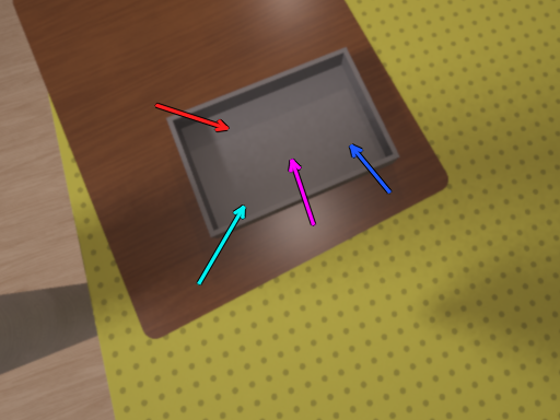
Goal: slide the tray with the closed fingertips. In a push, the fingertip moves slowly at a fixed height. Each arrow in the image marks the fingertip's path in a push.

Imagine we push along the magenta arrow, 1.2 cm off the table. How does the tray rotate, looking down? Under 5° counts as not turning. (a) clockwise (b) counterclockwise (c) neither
c
